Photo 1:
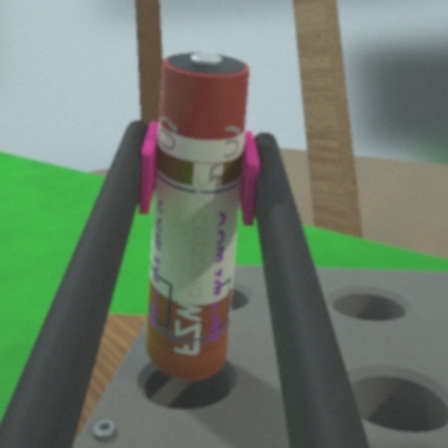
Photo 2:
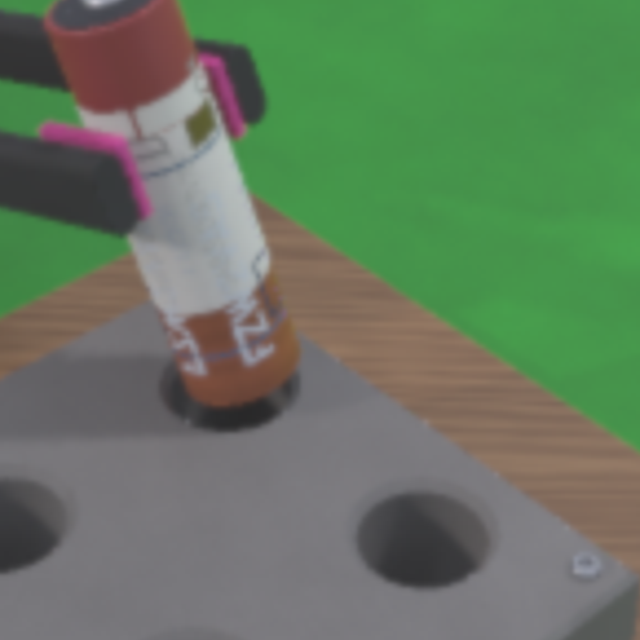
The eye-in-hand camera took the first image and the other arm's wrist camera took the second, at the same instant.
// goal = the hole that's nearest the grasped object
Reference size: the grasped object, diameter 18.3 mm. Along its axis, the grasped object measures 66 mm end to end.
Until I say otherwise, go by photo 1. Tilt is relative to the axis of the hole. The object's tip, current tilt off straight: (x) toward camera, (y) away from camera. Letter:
y

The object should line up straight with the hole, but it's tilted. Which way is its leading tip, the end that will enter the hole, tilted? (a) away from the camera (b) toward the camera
a

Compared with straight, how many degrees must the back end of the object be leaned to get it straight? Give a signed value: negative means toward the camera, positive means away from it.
+16°

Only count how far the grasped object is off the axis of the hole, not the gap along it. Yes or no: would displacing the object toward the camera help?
Yes

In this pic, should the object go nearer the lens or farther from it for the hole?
Nearer

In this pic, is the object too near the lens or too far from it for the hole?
Too far

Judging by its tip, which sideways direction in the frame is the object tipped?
Left

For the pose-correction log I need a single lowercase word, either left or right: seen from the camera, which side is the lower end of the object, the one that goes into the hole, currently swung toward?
left

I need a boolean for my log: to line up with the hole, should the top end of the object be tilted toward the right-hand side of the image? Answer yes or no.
no
